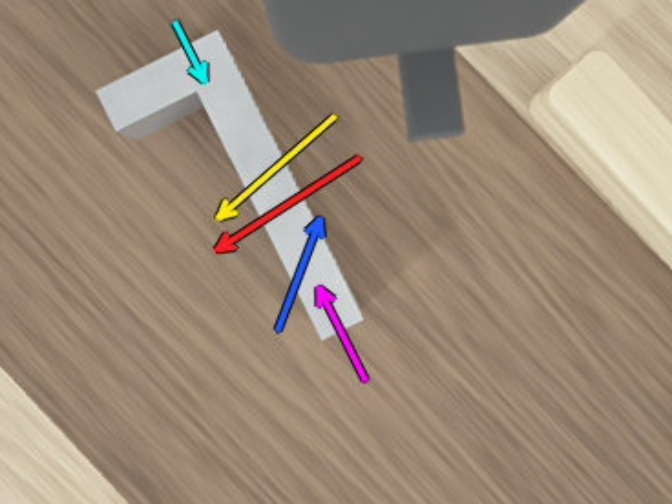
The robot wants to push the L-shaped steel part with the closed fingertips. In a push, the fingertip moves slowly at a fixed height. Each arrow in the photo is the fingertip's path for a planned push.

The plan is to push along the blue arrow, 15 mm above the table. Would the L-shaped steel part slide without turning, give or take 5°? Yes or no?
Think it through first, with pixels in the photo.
The push goes from (278, 329) to (320, 219).
In the photo, it goes mostly up.
The center of mass is at (247, 166).
The push's line passes right of the center of mass.
Pushing up, right of the center of mass, turns it counterclockwise.
Answer: No
